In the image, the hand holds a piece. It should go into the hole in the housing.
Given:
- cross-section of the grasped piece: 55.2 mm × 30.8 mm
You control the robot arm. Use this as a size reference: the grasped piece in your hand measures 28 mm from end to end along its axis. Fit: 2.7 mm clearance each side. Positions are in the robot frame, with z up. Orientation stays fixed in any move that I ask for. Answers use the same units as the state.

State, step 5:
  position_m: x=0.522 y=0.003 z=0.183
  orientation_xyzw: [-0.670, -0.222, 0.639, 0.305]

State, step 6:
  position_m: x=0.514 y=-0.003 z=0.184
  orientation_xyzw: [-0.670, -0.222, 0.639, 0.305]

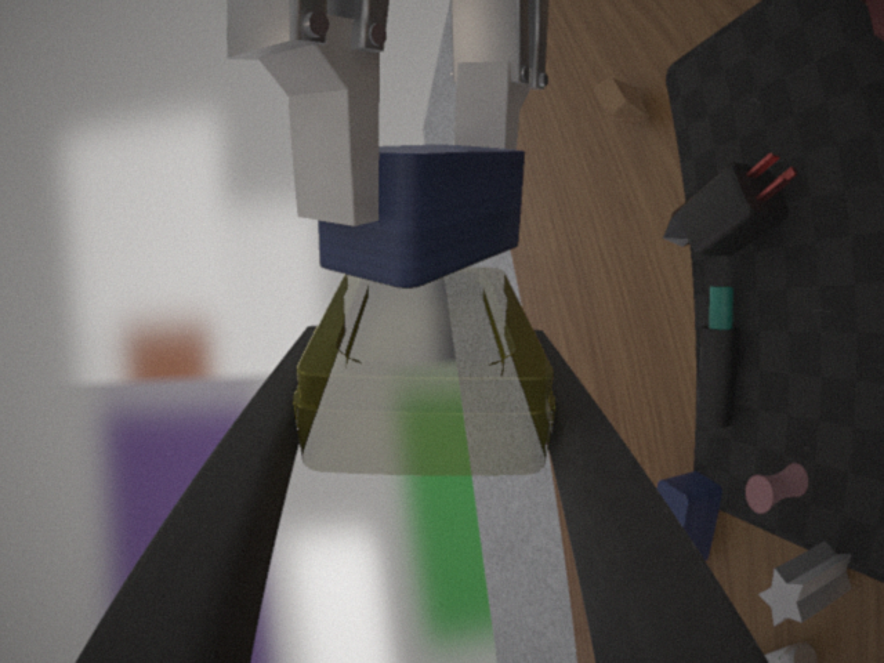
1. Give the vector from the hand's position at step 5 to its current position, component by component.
x=-0.008 y=-0.006 z=0.001
